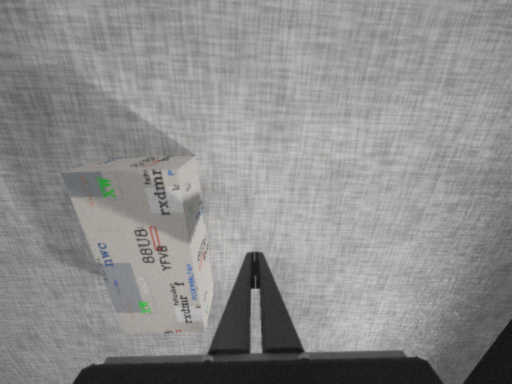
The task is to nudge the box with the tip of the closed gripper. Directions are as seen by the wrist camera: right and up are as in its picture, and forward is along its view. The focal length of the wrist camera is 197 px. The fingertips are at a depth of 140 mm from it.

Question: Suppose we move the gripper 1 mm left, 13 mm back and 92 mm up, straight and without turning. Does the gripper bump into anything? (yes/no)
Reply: no

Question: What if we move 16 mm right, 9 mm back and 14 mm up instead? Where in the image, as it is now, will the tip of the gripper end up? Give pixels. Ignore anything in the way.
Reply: [279, 239]

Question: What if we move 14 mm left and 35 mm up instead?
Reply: [234, 206]
